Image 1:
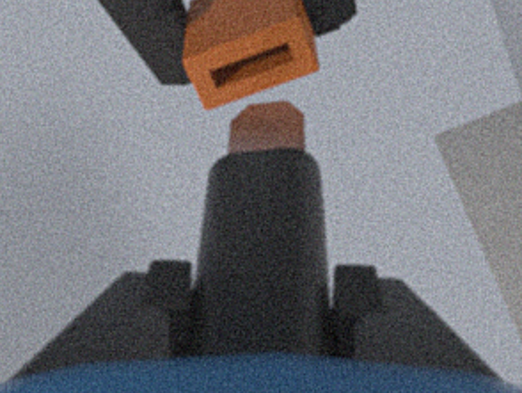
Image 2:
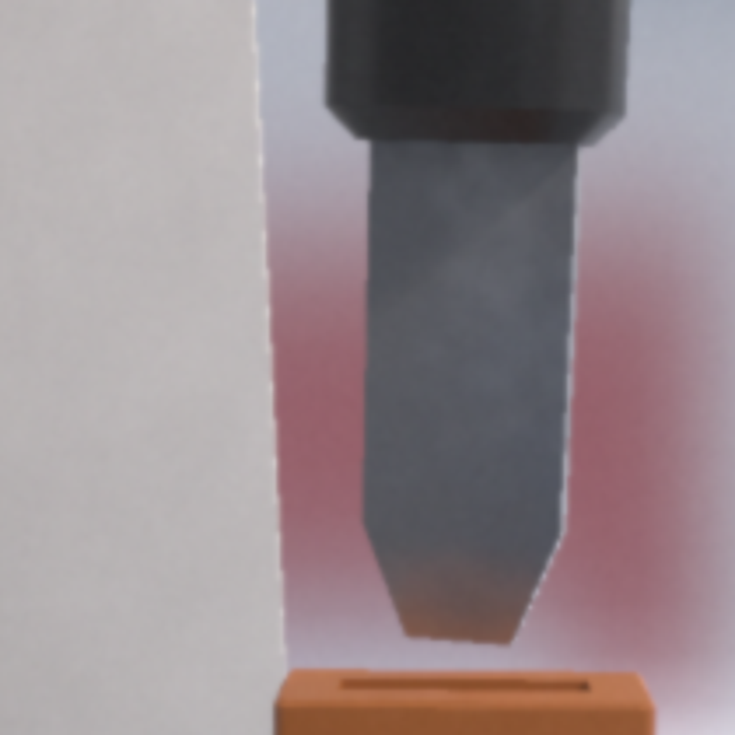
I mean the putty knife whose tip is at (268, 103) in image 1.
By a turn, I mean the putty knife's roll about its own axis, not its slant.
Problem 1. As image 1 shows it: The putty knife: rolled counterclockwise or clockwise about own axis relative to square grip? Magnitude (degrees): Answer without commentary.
8.3° counterclockwise
